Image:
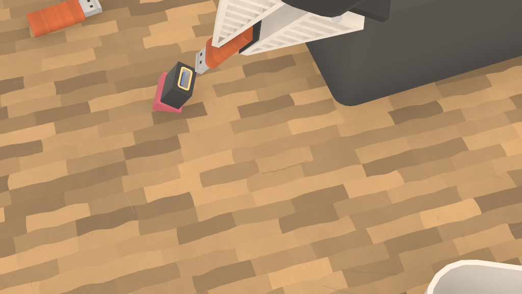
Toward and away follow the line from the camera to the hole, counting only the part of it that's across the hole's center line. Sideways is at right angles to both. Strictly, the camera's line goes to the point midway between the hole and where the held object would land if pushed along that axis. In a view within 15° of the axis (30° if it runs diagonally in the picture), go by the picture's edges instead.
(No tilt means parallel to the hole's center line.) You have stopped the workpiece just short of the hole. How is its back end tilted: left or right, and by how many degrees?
Right, 6°
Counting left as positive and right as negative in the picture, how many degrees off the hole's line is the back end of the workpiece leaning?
-6°
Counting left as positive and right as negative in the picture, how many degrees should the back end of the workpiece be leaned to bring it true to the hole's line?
6°
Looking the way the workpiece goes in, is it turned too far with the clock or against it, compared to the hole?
Against it
